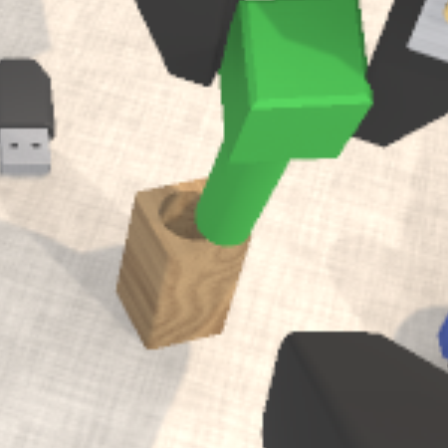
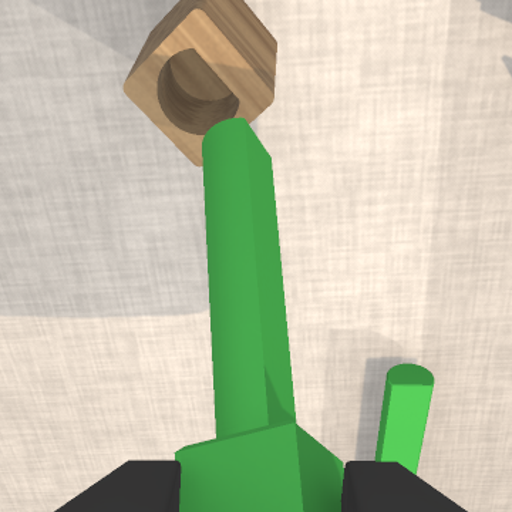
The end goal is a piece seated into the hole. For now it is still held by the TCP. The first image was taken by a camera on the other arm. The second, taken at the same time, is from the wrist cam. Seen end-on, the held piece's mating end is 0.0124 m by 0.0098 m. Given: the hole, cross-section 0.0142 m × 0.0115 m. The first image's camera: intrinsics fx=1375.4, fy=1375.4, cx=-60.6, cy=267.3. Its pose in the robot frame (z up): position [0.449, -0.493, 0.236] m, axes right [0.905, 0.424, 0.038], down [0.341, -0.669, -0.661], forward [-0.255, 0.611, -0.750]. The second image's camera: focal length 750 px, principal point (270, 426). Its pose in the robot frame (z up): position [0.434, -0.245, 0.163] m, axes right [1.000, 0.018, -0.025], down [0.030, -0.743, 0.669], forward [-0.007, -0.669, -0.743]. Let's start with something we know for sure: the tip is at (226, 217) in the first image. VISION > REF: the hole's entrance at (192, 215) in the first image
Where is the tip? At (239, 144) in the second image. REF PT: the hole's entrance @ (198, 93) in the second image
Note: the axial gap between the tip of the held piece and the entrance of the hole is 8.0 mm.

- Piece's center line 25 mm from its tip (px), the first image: (246, 174)
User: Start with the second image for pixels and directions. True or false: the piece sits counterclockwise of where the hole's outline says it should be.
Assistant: False.
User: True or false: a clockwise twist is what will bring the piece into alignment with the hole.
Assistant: False
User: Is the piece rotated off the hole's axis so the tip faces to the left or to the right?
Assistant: Left
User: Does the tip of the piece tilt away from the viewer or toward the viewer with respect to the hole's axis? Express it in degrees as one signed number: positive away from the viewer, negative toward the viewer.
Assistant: -23
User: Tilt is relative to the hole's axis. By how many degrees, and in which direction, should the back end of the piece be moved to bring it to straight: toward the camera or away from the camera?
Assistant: 23°, toward the camera
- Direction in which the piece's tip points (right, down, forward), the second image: [-0.07, -0.92, 0.39]
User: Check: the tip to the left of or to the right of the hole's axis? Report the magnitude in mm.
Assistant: 8 mm right
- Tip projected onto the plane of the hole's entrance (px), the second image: (241, 126)
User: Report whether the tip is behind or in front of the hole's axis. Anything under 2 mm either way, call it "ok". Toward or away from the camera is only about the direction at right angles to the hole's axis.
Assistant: Behind
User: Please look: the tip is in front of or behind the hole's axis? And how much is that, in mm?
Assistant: 4 mm behind
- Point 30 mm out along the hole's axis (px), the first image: (220, 107)
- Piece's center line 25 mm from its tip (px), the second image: (248, 270)
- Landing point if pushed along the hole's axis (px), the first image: (218, 244)
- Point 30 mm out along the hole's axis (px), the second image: (178, 165)
